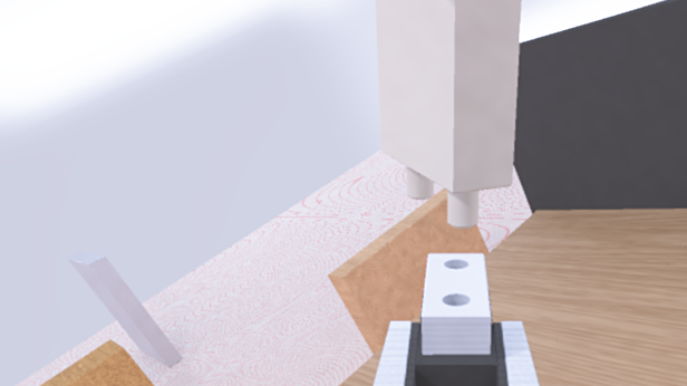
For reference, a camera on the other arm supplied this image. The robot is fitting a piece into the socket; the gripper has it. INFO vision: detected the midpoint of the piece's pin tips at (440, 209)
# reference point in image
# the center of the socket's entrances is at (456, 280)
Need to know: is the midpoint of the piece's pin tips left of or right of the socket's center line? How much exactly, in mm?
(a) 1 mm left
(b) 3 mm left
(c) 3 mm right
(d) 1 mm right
b
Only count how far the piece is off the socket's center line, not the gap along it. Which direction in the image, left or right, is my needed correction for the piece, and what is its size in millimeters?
Right, 3 mm
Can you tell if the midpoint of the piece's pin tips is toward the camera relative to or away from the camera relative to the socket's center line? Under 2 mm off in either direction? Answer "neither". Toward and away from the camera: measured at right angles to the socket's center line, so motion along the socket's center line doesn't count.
Toward
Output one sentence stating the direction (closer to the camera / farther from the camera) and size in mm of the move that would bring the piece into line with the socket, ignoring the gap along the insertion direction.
Move it 12 mm farther from the camera.
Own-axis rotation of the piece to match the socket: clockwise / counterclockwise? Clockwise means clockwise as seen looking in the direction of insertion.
Clockwise
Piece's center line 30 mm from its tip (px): (440, 52)
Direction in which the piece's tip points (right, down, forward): [-0.02, 0.91, 0.41]
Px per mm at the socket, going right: 4.2
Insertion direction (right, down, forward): [0.00, 0.91, 0.41]
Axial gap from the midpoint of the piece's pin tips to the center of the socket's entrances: 21 mm
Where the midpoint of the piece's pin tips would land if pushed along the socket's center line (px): (441, 303)
